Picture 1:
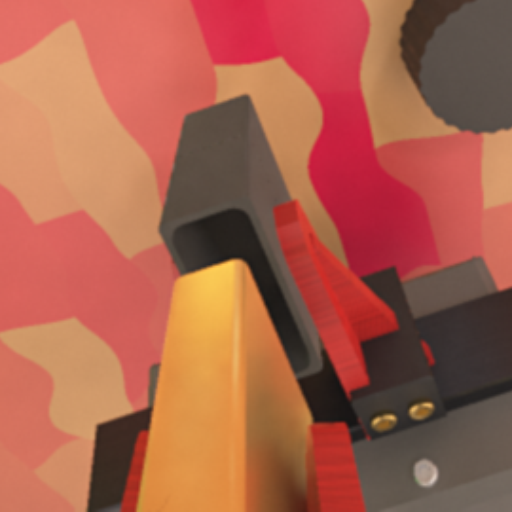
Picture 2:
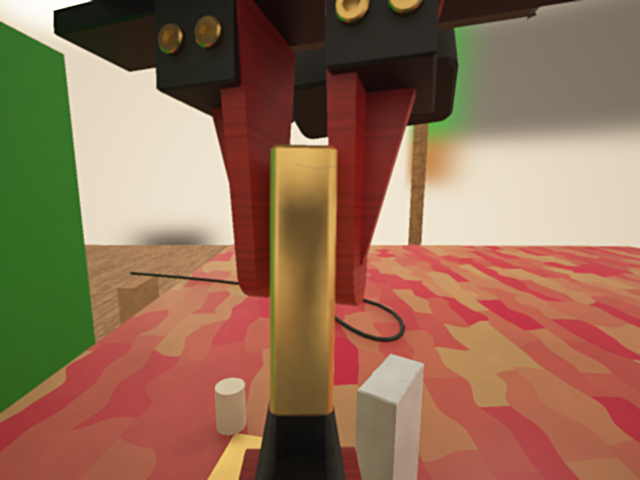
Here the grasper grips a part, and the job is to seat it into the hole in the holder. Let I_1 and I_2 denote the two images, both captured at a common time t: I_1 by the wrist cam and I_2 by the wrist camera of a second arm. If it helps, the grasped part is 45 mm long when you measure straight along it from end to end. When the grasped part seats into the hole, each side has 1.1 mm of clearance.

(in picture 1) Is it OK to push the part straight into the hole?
Yes. It's lined up and straight, so push it straight in.

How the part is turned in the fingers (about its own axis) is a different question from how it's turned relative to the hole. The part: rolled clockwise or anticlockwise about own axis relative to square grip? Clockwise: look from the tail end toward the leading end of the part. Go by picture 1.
anticlockwise
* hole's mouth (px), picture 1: [244, 302]
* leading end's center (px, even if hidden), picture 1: [246, 352]
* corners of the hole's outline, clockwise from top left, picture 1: [165, 230], [243, 203], [315, 367], [245, 390]
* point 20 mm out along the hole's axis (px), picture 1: [243, 403]
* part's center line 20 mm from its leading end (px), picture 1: [245, 479]
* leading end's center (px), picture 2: [303, 372]
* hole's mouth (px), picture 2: [300, 422]
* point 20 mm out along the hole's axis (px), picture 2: [301, 331]
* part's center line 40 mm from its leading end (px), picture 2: [304, 184]
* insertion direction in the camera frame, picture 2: [-0.01, 1.00, 0.06]
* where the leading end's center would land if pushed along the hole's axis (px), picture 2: [302, 422]
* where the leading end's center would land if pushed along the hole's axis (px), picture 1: [246, 301]
